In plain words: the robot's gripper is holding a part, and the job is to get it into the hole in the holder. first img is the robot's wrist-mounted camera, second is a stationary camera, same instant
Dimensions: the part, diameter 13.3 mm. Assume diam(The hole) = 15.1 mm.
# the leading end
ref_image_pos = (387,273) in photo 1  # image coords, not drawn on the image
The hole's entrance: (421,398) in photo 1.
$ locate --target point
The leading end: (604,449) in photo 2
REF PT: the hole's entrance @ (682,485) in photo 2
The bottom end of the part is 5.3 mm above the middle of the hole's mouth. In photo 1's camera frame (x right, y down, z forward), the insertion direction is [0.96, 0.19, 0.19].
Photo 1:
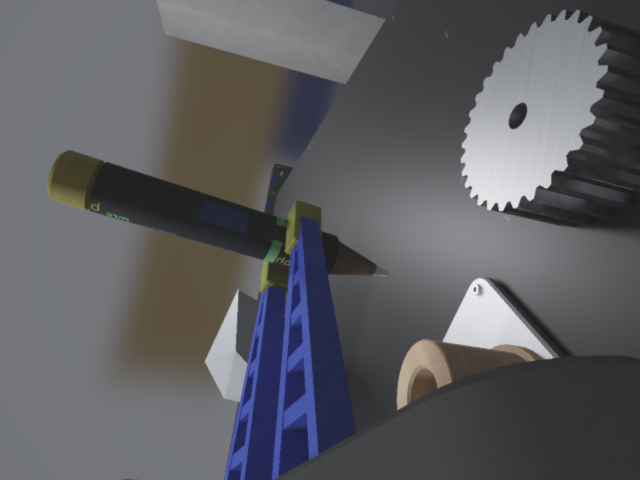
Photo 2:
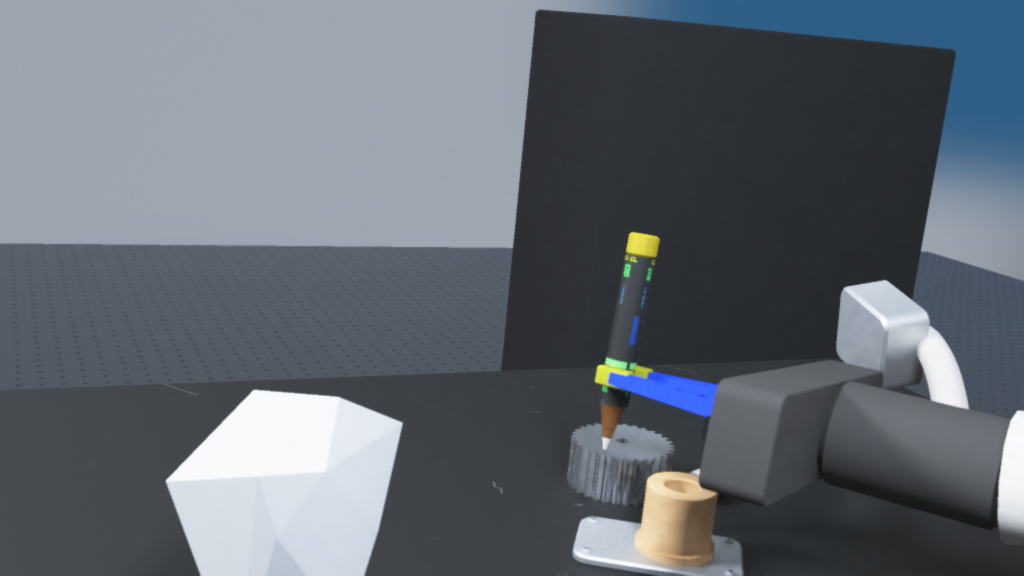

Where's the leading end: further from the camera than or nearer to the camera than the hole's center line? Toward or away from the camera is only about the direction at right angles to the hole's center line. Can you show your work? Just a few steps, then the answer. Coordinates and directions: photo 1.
Photo 1: leading end at (387,273), hole at (421,398)
Photo 2: leading end at (604,449), hole at (682,485)
Let g be the gap along the axis, d the offset away from photo 1's camera, and s the offset downward in photo 1
s ≈ -33.0 mm
In photo 1 it looks 11.2 mm out along the axis: 0.88 g + 0.47 d + 0.08 s = 11.2
In photo 2 it looks -35.5 mm across the axis (right is positive): -0.79 d + 0.61 s = -35.5
Solving: g = 5.3 mm, d = 19.5 mm
Answer: further
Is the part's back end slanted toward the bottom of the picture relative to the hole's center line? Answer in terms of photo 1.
no
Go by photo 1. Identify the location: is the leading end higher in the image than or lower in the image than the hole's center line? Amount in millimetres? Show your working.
Leading end at (387,273), hole at (421,398)
Gap along the axis ≈ 5.3 mm
Pushed straight in, it lands at (402,276)
Its miss has a component of 116.3 px toward the top of the picture
Scale that way ≈ 3.52 px/mm
Offset = 116.3 / 3.52 = 33.0 mm
Answer: 33.0 mm higher
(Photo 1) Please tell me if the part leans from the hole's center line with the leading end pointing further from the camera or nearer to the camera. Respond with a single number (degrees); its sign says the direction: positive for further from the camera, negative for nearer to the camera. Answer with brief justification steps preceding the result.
If it were straight, the part would be seen about 68° from end-on
It's seen about 61° from end-on
Its back end leans 68 - 61 = 7° nearer to the camera, so its leading end points further from the camera
Answer: 7
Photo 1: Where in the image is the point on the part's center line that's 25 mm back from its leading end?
(316,252)
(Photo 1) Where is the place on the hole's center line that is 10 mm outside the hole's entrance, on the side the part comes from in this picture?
(385,394)
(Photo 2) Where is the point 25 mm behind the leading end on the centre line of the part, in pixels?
(615,393)
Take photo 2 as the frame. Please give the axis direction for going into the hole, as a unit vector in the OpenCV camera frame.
[-0.09, 0.97, 0.23]
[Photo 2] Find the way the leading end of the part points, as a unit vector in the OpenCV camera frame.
[-0.17, 0.98, 0.09]
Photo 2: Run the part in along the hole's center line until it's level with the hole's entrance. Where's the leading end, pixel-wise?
(603,460)
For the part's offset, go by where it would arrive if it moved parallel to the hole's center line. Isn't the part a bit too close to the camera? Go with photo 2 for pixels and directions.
No
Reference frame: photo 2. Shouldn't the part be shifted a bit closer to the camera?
Yes
